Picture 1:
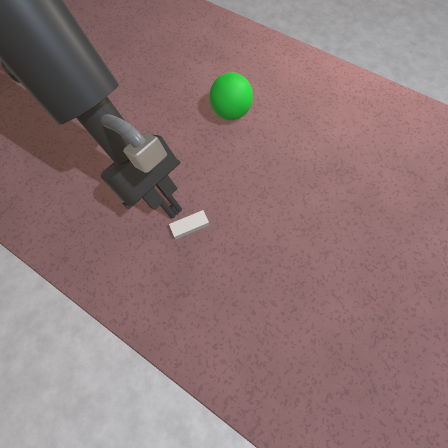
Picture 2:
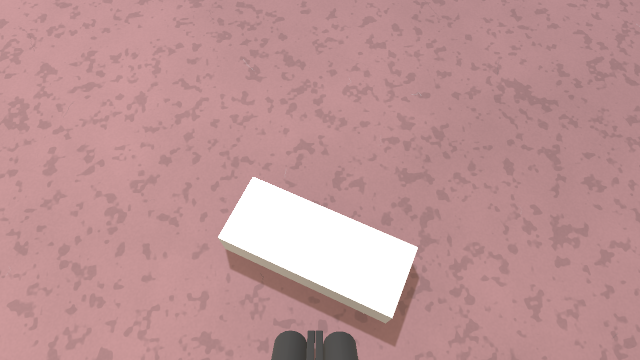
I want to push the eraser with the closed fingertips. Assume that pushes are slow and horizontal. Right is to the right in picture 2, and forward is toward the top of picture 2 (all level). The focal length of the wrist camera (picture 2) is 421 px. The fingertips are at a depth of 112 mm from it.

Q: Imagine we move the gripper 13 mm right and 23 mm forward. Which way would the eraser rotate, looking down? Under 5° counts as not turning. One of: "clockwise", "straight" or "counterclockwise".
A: counterclockwise
